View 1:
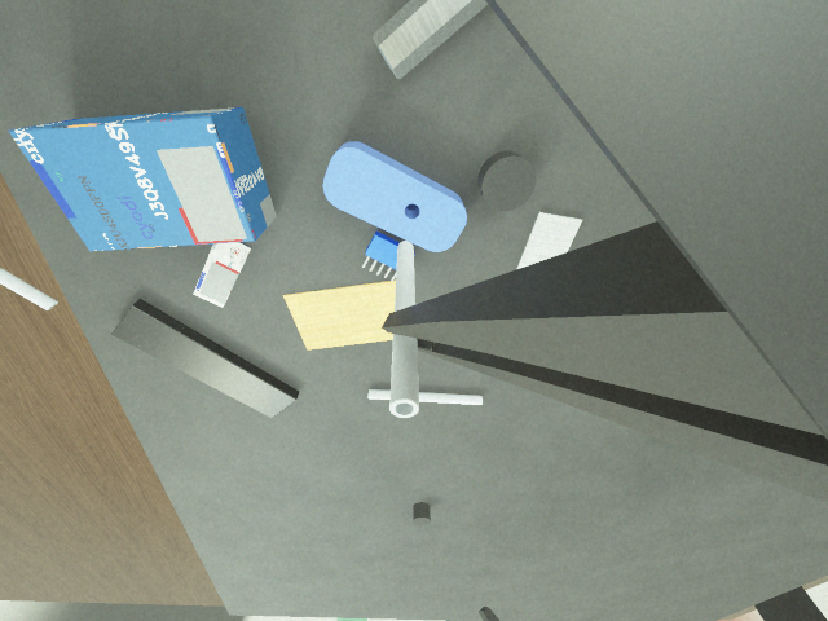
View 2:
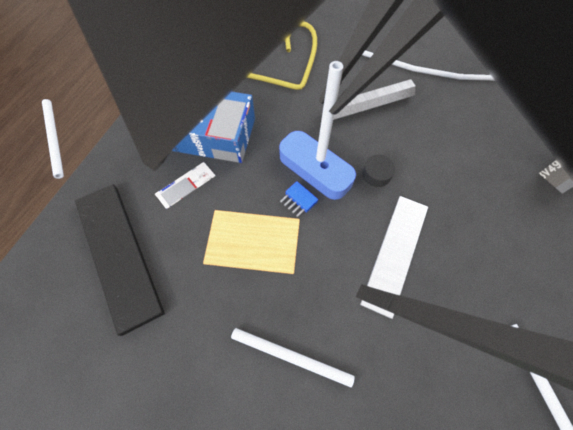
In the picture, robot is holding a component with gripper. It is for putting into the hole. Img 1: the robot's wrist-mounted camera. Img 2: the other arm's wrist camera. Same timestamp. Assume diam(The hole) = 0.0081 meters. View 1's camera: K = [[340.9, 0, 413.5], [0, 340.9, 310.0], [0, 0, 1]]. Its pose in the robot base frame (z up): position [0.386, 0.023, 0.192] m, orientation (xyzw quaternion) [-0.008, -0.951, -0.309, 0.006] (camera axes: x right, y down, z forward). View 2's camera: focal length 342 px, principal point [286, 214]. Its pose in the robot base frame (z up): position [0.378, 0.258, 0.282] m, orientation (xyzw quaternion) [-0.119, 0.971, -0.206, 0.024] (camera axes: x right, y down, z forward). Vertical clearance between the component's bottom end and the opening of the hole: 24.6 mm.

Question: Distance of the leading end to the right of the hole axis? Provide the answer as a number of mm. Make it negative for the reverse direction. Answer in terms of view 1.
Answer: -3.6
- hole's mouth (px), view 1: [412, 211]
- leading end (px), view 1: [405, 248]
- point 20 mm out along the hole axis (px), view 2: [326, 152]
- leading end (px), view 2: [320, 157]
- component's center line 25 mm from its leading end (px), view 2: [324, 139]
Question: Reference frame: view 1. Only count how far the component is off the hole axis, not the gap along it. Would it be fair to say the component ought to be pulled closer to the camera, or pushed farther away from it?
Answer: pulled
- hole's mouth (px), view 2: [324, 165]
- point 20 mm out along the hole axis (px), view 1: [412, 226]
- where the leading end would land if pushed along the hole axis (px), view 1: [405, 228]
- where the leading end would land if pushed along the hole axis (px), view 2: [318, 172]
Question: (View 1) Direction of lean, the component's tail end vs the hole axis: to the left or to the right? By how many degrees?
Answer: 0.0°
